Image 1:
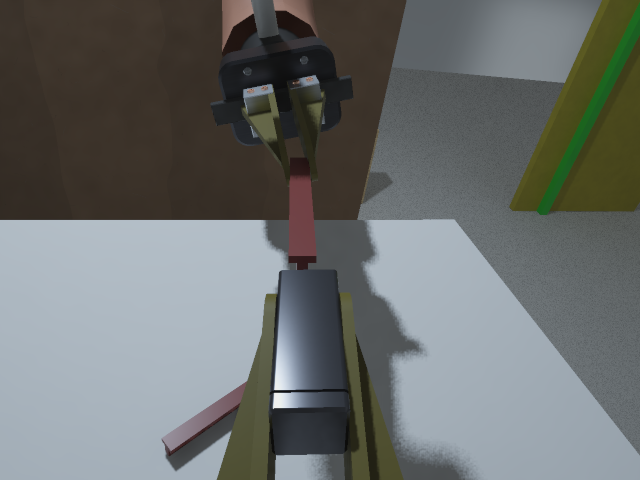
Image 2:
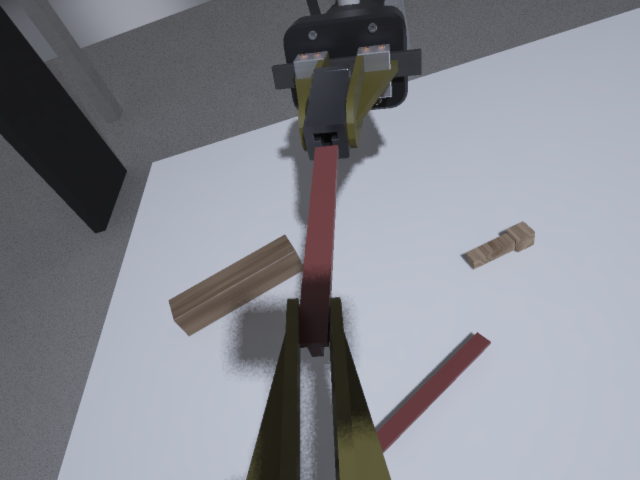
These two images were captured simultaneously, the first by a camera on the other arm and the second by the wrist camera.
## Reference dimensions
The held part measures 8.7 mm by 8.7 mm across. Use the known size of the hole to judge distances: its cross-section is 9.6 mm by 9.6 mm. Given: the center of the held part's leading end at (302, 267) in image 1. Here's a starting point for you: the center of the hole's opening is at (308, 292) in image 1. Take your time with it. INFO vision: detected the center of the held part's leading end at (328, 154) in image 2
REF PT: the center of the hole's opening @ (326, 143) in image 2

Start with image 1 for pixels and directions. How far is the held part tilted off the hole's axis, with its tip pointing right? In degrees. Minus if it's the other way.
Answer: +1.3
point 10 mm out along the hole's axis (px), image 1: (308, 271)
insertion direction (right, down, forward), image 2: [0.09, -0.76, 0.65]
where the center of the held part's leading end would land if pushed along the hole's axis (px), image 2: (330, 139)
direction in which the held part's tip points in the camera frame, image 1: [0.05, 0.53, -0.85]

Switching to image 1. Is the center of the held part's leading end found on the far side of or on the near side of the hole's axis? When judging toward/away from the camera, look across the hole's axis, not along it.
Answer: near side
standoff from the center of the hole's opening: 9.8 mm

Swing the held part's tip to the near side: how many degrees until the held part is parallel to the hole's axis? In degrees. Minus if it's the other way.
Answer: -2.5
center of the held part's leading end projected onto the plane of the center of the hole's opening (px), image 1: (302, 287)
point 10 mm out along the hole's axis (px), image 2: (324, 158)
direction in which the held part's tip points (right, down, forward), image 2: [0.06, -0.78, 0.62]
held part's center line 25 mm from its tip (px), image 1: (301, 227)

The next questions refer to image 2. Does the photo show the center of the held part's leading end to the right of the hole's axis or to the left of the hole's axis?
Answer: right

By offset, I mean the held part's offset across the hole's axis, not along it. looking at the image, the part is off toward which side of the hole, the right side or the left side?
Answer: the right side

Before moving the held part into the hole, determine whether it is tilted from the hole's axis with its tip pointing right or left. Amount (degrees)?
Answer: 1.9 deg left

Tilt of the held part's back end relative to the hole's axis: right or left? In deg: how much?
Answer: 1.9 deg right
